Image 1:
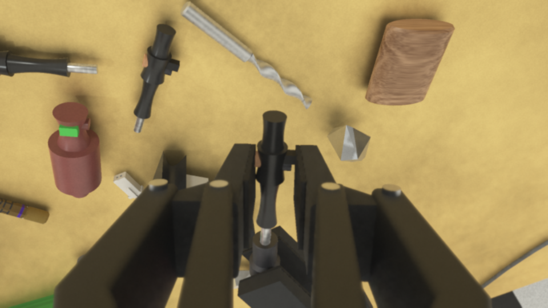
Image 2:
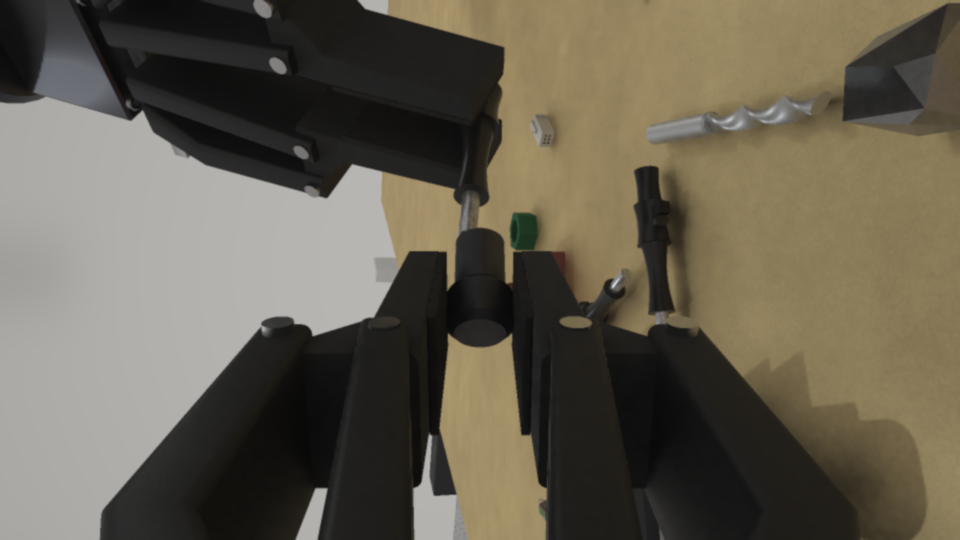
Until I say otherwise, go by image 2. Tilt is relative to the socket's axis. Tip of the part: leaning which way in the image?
Left
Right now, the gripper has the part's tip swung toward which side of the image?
Left
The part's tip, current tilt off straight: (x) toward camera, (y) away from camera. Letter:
y
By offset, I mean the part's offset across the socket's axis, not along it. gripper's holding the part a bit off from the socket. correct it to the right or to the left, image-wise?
to the right
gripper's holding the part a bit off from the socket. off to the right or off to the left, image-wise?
to the left
